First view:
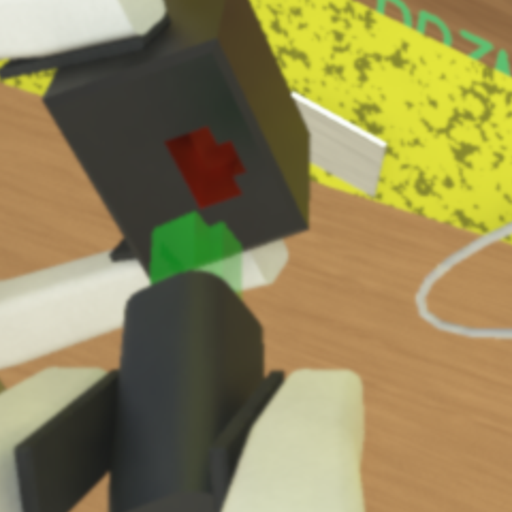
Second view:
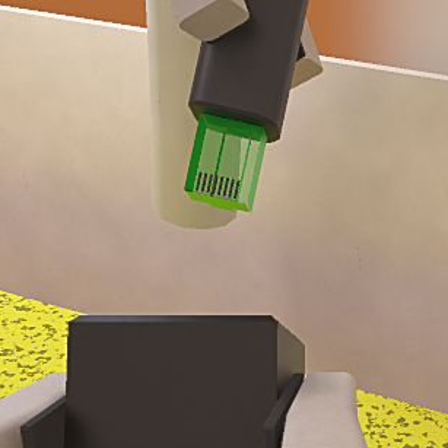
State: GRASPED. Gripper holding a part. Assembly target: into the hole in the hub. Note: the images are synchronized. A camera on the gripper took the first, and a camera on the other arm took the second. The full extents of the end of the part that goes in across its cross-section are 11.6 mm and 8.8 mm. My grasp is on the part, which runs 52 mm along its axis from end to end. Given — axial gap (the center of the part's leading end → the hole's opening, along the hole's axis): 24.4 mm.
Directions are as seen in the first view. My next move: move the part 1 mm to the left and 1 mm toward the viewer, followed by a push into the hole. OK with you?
Not yet. Tilt the part's tail end 5° to the left and 10° toward the viewer, pivoting on its tip. Turn it 6° clockwise, as seen from its tail end. Then make that move, and slide it straight in.
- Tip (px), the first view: [198, 247]
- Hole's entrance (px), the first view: [203, 168]
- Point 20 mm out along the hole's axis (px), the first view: [192, 226]
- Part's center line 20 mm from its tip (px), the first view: [195, 345]
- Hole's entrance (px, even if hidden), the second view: [207, 330]
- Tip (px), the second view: [218, 201]
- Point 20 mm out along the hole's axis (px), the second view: [209, 224]
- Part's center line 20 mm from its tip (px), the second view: [240, 99]
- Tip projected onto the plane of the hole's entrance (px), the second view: [215, 330]
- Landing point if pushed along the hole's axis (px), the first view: [211, 175]
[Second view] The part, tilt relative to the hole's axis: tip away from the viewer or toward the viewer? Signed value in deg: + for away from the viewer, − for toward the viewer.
5
